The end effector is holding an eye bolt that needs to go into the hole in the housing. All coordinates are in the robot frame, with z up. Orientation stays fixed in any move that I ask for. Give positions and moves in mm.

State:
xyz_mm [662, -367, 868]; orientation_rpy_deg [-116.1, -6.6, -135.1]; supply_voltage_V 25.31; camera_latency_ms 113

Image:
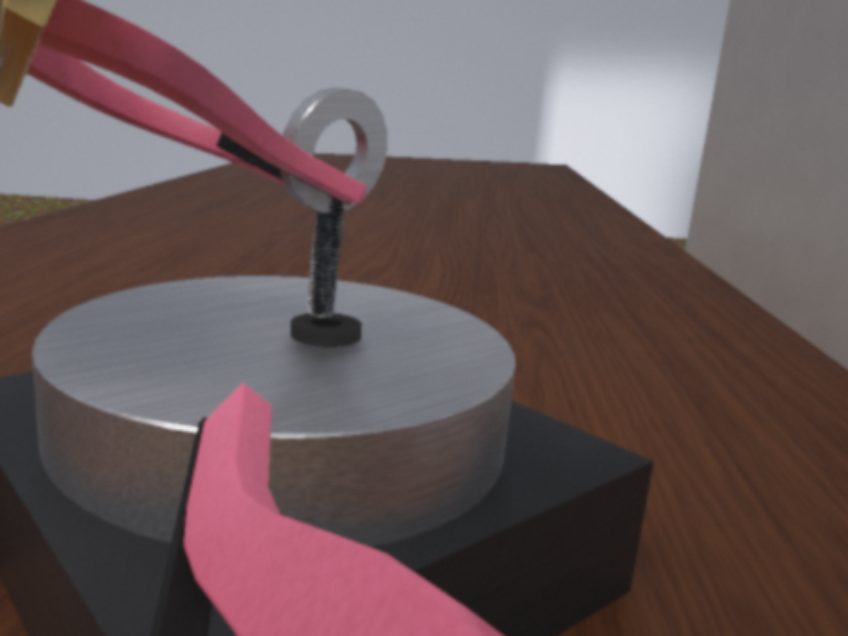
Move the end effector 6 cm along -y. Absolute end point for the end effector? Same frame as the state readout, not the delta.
[662, -427, 868]
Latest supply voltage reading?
25.31 V
